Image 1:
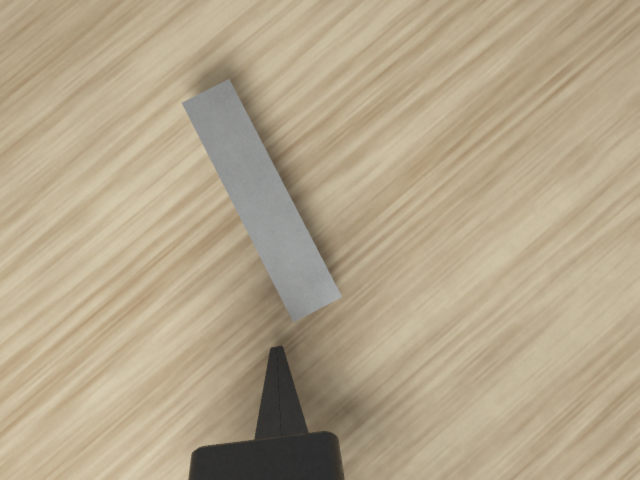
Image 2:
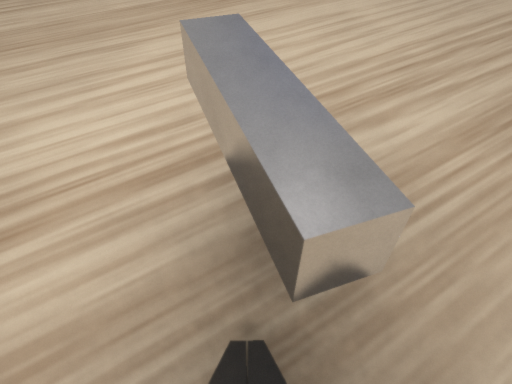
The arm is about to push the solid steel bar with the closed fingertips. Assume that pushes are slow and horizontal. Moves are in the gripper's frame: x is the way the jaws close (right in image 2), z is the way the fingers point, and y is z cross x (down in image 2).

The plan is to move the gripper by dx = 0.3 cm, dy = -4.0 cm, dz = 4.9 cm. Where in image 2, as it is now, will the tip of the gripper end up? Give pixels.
(254, 179)

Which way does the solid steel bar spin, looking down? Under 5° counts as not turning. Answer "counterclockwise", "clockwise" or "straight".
counterclockwise

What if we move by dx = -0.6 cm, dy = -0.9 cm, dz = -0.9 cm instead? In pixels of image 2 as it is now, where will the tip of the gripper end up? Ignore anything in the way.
(221, 343)
